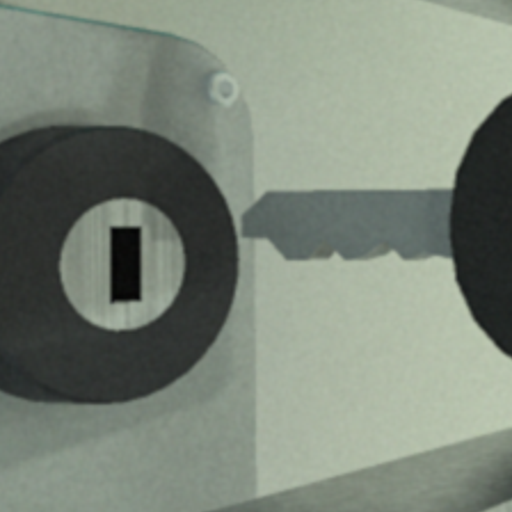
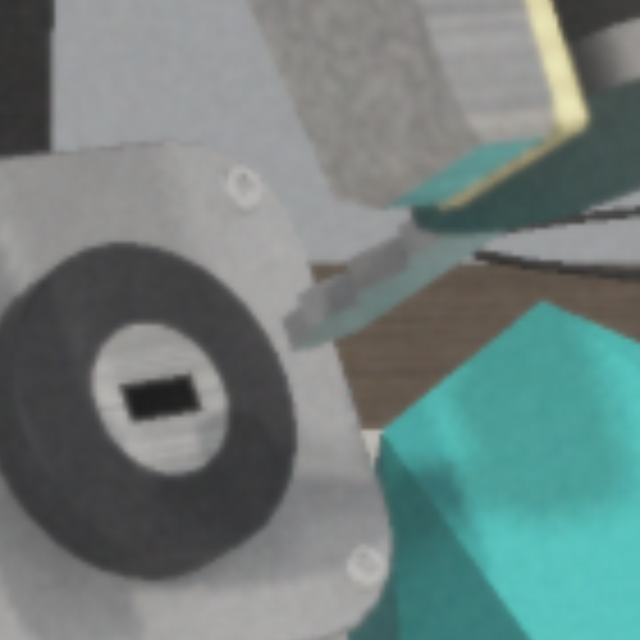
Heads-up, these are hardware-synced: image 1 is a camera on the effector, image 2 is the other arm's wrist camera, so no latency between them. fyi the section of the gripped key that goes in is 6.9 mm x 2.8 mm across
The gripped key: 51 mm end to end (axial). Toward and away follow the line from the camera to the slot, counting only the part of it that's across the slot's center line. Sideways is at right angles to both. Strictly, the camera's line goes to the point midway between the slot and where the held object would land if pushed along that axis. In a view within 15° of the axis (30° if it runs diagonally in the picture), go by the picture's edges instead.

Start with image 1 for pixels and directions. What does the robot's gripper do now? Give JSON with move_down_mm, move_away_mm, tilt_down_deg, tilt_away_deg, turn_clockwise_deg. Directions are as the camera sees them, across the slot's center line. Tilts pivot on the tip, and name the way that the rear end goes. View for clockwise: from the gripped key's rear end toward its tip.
{"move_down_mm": 3.7, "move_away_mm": -0.3, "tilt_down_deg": 0, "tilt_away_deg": 1, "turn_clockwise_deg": -1}
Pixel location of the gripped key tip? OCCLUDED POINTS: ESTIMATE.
(252, 227)
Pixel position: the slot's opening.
(125, 264)
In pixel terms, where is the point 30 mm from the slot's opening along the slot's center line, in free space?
(393, 266)
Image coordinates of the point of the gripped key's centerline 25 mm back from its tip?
(480, 226)
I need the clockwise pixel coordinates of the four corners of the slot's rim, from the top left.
(108, 226), (140, 226), (141, 301), (109, 303)
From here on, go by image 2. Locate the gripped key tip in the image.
(296, 334)
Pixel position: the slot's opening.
(160, 398)
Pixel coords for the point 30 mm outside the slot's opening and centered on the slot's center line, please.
(378, 255)
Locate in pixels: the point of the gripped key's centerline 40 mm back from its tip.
(630, 103)
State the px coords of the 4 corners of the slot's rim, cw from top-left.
(118, 384), (191, 373), (203, 411), (130, 423)
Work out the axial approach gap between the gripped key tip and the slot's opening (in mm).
14 mm
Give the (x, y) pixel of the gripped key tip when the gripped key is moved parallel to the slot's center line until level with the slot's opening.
(198, 397)
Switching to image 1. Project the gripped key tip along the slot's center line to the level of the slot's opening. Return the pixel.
(129, 227)
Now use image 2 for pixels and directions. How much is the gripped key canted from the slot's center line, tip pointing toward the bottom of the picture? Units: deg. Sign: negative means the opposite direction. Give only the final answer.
1
